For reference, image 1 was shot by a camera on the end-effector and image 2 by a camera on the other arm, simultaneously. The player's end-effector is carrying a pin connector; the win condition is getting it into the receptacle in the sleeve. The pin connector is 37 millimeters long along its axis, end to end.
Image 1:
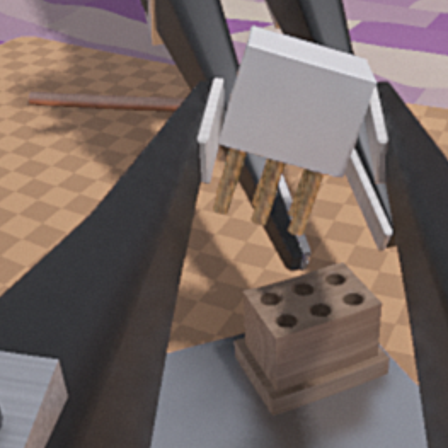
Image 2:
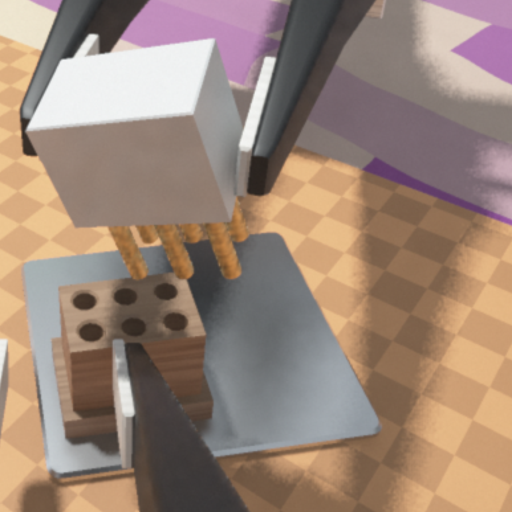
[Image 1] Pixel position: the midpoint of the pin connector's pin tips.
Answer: (258, 213)
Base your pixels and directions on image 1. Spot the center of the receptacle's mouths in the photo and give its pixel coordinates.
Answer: (312, 298)
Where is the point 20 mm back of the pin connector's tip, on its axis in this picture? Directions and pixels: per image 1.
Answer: (286, 128)
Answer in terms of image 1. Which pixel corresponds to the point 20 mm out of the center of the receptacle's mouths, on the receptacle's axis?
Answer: (313, 225)
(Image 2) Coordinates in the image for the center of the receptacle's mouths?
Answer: (129, 309)
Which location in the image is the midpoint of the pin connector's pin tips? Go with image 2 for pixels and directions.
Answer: (189, 253)
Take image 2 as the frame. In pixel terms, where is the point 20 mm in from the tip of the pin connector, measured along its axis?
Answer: (154, 167)
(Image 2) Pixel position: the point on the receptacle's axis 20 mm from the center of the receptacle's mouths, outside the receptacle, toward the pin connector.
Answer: (130, 229)
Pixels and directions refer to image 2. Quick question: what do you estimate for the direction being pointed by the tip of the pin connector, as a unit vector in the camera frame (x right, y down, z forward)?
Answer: [0.35, 0.74, 0.58]
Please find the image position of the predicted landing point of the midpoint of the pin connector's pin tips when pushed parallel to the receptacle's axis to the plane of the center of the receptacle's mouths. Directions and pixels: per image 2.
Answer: (183, 337)
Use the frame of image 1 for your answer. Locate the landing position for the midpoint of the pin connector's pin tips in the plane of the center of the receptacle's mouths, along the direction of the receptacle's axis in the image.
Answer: (260, 286)
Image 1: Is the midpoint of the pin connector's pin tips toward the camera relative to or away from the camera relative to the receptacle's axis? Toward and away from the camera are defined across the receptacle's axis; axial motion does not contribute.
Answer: away
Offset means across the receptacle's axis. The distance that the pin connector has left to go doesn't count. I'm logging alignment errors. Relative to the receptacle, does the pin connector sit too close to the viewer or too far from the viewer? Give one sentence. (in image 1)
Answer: It sits too far from the viewer.
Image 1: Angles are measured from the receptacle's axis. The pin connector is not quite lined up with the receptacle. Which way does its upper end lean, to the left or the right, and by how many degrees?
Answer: To the right, 17°
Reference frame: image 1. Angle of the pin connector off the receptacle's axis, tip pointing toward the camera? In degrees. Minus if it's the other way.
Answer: 8
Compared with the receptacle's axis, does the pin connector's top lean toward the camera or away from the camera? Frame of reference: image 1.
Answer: away
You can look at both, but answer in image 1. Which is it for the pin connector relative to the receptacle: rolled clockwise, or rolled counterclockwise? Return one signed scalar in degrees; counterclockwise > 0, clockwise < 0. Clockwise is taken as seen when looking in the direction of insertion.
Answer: -26
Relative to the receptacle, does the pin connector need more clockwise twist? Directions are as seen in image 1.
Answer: No.
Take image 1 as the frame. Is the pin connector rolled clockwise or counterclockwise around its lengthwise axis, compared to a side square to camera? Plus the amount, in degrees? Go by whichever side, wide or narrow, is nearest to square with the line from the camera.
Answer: 6° counterclockwise
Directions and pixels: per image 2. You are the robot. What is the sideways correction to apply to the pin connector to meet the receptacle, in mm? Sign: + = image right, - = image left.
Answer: -10.2 mm
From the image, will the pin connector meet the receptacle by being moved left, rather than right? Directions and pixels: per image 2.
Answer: Yes
